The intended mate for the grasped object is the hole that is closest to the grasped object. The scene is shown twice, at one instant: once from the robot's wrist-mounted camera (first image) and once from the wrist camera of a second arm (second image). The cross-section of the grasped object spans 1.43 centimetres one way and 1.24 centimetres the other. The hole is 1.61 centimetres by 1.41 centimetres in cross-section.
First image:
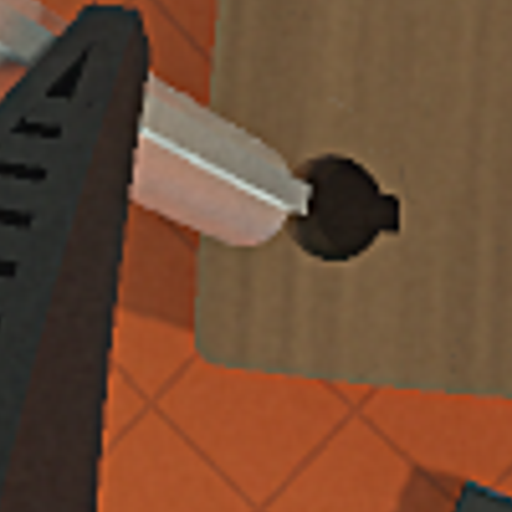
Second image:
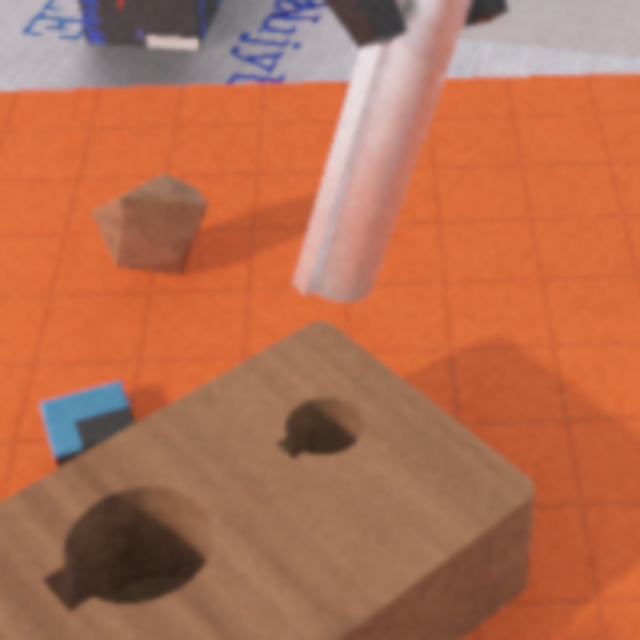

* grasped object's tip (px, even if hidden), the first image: (246, 194)
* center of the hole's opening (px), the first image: (331, 208)
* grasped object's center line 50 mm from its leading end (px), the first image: (11, 65)
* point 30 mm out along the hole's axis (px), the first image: (282, 204)
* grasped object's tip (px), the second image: (336, 280)
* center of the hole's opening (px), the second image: (324, 425)
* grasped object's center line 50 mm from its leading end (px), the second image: (420, 15)
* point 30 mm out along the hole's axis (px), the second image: (315, 296)
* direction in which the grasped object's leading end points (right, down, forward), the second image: [-0.28, 0.76, 0.59]
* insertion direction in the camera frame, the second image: [0.00, 0.77, 0.64]
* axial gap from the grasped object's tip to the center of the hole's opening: 31.7 mm
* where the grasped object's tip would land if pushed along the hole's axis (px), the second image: (344, 416)
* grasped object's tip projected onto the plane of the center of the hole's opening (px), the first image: (303, 200)
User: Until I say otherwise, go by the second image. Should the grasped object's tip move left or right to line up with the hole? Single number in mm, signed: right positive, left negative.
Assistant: -3.5
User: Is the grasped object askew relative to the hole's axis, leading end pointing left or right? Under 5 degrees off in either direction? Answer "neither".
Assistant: left
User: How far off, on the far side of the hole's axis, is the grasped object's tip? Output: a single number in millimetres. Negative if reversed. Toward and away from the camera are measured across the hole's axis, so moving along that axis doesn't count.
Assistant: +1.9
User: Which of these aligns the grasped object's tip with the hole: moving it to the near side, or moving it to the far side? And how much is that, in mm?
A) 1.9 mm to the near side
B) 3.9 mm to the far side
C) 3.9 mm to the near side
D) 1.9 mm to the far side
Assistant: A
